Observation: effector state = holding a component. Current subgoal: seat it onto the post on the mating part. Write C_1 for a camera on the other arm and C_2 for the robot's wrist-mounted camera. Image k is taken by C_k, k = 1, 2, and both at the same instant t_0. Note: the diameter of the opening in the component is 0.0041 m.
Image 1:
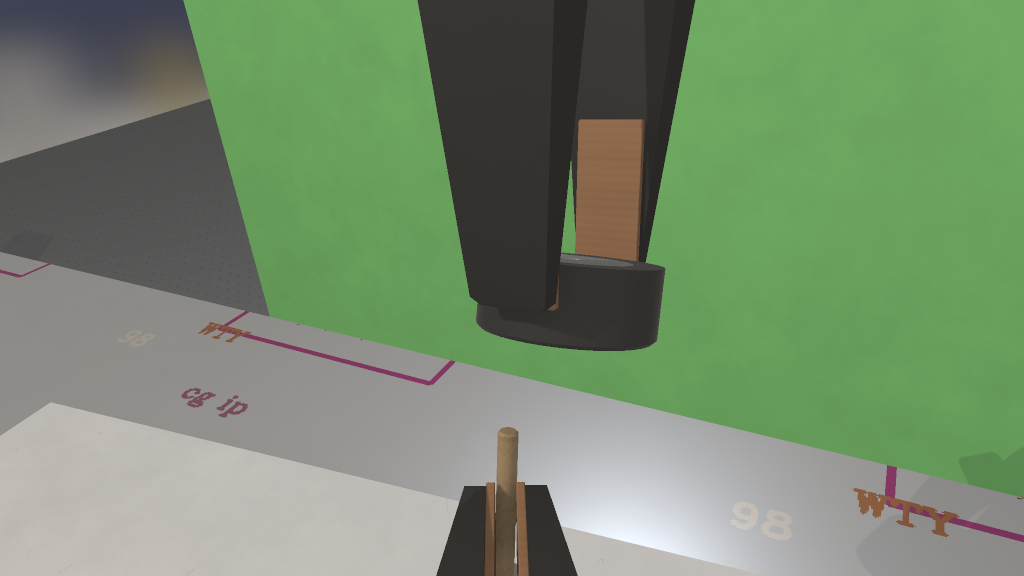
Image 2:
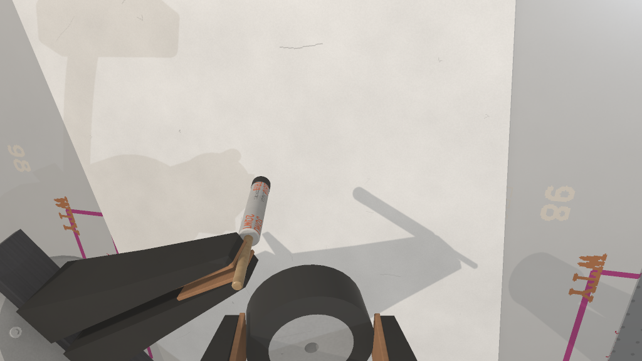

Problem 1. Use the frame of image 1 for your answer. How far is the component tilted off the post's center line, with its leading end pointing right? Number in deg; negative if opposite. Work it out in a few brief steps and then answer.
Leading end at [565, 331]
10 mm back along its center line: [570, 284]
If it were straight, that would be at [567, 285]
The difference has a component of 2.8 px right
At about 4.86 px/mm, that's 2.8 / 4.86 = 0.6 mm
Its rear end leans asin(0.6 / 10) = 3° that way, so its leading end points left
=> -3
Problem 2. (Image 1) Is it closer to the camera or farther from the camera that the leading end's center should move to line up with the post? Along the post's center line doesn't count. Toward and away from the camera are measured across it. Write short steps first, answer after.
Image 1: leading end at [565, 331], post at [508, 430]
Image 2: leading end at [305, 311], post at [237, 286]
Let g be the gap along the axis, d the offset away from image 1's camera, and s the offset to the right in image 1
s ≈ 10.5 mm
In image 1 it looks 20.5 mm out along the axis: 0.9 g + 0.43 d - 0.02 s = 20.5
In image 2 it looks 3.3 mm out along the axis: 0.65 g - 0.51 d + 0.56 s = 3.3
Solving: g = 12.8 mm, d = 21.4 mm
=> closer
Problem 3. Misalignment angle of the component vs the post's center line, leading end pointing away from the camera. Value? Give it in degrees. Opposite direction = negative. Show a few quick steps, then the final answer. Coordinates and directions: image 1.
If it were straight, the component would be seen about 73° from end-on
It's seen about 80° from end-on
Its rear end leans 80 - 73 = 7° farther from the camera, so its leading end points closer to the camera
=> -7
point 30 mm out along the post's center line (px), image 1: [512, 271]
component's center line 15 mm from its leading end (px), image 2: [311, 346]
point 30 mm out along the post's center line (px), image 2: [220, 355]
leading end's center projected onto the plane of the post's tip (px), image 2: [305, 285]
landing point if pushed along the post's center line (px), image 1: [562, 389]
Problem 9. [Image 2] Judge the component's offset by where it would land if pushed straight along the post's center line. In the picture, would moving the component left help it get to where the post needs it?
Yes
